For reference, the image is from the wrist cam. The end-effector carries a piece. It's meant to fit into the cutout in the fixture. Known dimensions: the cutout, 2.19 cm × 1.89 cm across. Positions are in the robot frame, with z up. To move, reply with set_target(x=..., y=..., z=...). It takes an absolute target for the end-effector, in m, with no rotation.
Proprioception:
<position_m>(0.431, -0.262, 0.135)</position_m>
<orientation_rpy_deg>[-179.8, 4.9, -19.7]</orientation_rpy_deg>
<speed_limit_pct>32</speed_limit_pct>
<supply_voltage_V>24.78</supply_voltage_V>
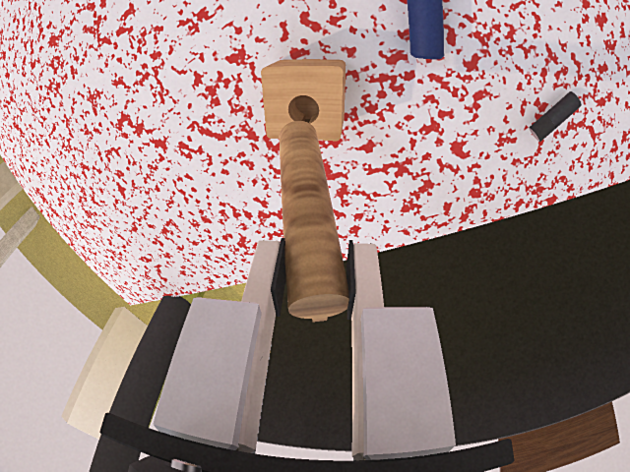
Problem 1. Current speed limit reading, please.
32%
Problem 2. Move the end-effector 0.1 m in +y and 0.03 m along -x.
set_target(x=0.401, y=-0.162, z=0.135)
